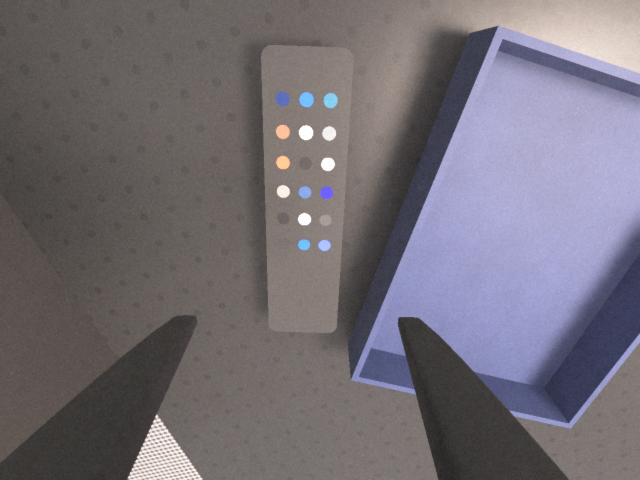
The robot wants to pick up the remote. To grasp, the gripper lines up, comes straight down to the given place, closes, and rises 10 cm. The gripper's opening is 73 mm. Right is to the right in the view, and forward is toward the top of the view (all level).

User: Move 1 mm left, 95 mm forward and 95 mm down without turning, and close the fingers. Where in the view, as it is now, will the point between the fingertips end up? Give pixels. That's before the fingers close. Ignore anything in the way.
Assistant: [303, 41]

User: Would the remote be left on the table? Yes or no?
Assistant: Yes
